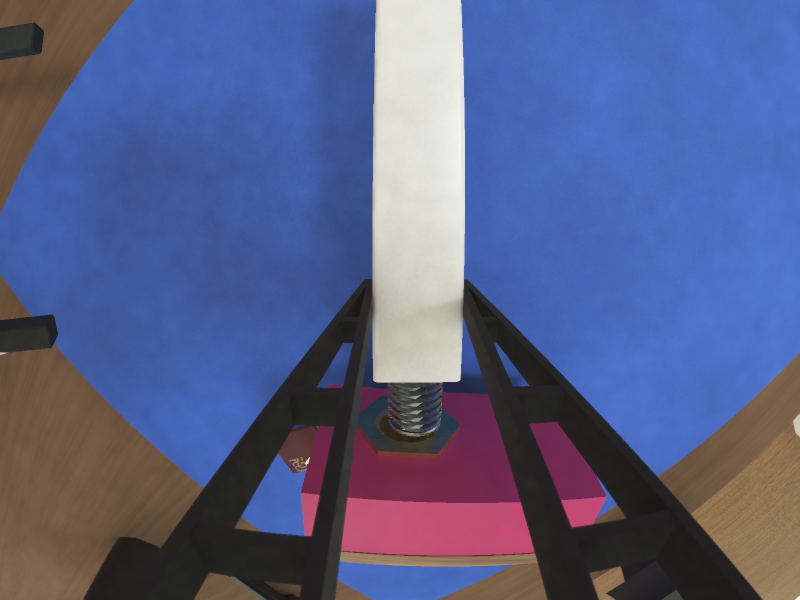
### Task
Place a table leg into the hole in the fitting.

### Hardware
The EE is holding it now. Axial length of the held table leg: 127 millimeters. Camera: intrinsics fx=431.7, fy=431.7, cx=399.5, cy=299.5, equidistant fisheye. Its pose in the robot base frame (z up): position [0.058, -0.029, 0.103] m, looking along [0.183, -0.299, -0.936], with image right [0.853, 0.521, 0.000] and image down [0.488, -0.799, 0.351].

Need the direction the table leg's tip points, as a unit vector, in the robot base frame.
[0.52, -0.85, -0.01]
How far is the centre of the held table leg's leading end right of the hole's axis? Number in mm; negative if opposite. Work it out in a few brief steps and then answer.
Tip at [414, 421], hole at [407, 422]
Gap along the axis ≈ 1.0 mm
Pushed straight in, it lands at [414, 424]
Its miss has a component of 7.4 px right
Scale that way ≈ 3.34 px/mm
Offset = 7.4 / 3.34 = 2.2 mm
Answer: +2.2
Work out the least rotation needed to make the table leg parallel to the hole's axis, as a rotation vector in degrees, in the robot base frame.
[0, 0, -5]
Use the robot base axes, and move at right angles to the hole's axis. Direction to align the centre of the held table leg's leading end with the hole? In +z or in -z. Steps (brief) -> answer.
Move right ≈ -2.2 mm, along [0.89, 0.45, 0.09]
Move away from the camera ≈ 0.6 mm, along [0.08, 0.04, -1.00]
z: -2.2 × 0.09 + 0.6 × -1.0 = -0.8 mm
Answer: -z
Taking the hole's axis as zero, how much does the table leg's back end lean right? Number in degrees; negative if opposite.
-4
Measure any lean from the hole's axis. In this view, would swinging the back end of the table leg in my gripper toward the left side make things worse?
Yes
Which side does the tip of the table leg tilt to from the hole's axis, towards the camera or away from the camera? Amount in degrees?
Away, 1°
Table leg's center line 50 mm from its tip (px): [417, 257]
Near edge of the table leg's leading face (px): [413, 436]
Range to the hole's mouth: 13.1 cm
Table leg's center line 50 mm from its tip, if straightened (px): [432, 257]
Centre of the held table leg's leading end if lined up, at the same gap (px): [407, 419]
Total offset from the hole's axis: 2.3 mm
